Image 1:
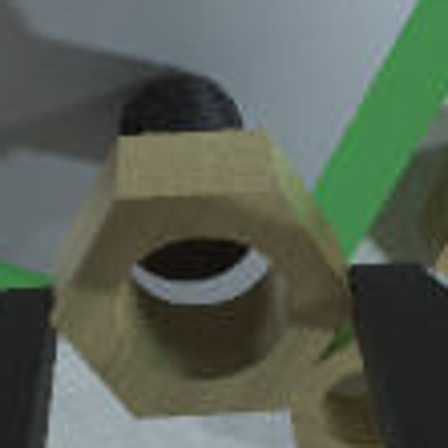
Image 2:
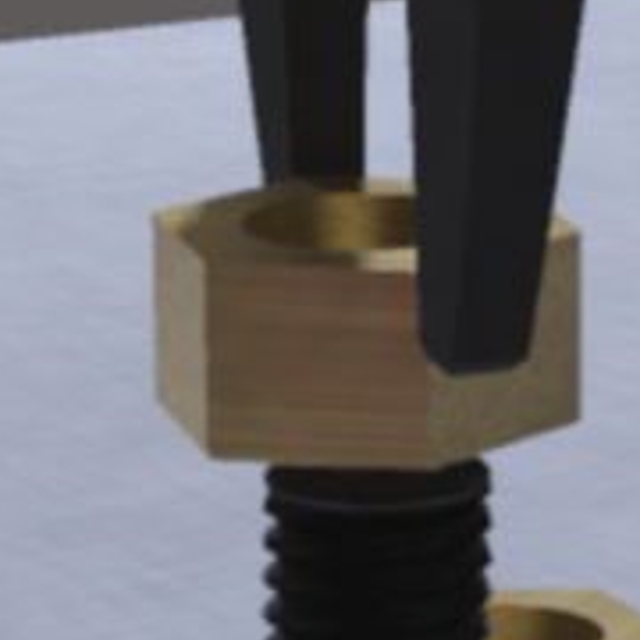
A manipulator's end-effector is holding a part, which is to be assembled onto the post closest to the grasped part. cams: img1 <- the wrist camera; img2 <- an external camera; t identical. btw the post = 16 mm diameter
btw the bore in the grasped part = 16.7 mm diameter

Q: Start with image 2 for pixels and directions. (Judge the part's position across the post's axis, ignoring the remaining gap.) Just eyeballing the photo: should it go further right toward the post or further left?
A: It should go further right.

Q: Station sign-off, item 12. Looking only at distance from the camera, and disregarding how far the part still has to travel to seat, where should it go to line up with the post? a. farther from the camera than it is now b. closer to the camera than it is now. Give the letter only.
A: b

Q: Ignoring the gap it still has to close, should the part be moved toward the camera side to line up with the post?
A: Yes
